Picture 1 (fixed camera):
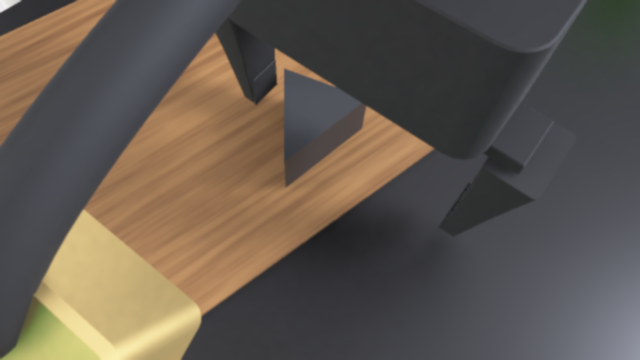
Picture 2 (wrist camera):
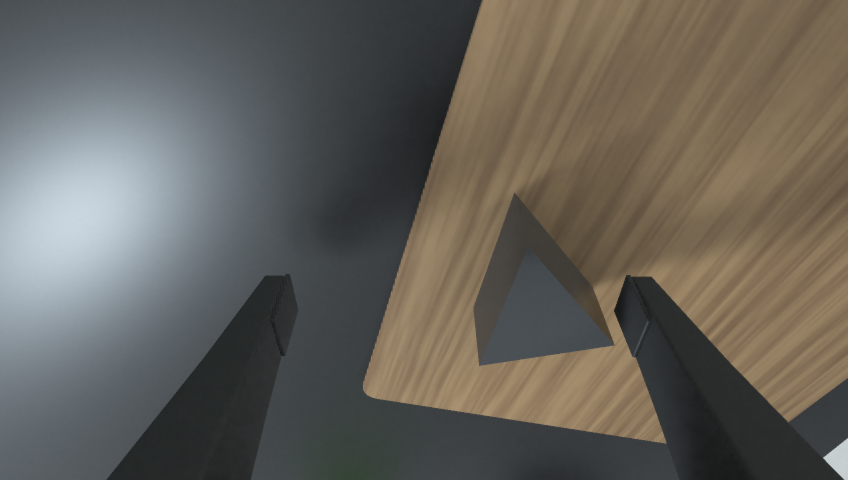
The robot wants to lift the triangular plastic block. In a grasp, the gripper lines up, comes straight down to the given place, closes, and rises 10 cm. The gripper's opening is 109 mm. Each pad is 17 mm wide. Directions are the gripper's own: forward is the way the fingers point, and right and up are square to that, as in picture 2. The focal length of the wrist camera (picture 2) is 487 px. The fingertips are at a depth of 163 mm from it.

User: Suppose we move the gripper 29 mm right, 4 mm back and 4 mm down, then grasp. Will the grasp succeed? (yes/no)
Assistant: yes

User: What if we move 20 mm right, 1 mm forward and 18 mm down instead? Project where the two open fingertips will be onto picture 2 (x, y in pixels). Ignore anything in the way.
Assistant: (358, 326) and (661, 327)

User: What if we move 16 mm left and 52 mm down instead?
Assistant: (275, 384) and (546, 385)
